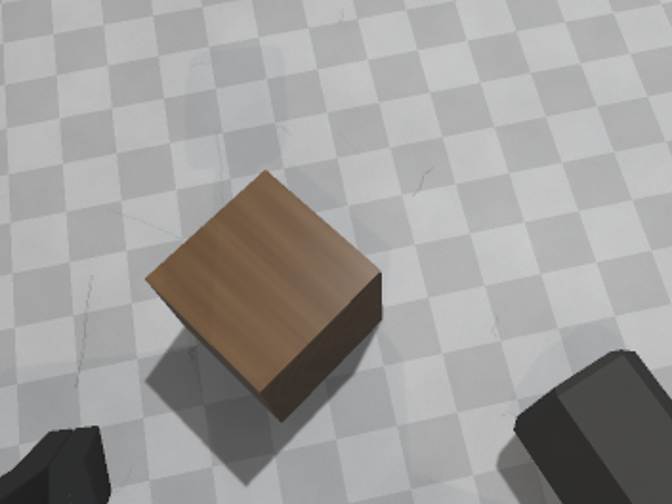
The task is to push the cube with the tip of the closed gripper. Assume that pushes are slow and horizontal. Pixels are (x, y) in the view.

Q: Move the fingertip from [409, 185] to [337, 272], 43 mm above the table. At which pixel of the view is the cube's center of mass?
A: [274, 300]

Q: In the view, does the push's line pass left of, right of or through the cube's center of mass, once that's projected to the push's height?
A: Right of it

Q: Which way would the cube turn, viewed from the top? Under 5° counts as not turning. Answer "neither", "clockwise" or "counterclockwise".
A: clockwise
